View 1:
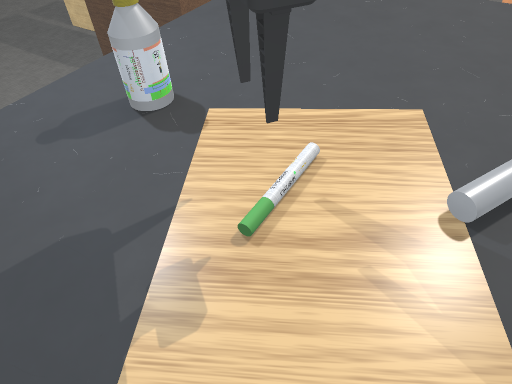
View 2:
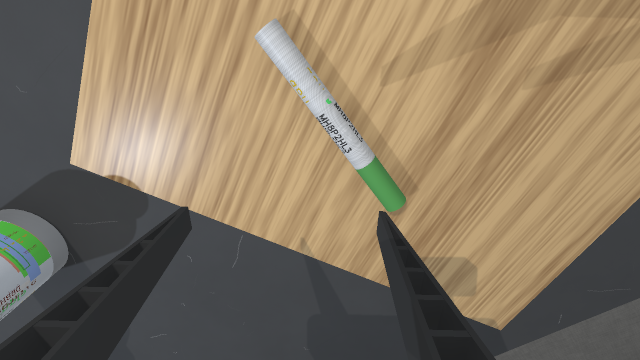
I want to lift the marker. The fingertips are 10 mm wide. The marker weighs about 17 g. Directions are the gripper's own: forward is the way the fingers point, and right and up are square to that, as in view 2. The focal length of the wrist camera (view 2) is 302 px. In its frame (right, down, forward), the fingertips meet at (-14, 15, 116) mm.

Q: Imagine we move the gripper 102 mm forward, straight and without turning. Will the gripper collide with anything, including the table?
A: Yes.

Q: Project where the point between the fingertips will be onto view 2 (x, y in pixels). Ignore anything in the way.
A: (301, 140)

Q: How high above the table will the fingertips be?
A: -4 mm
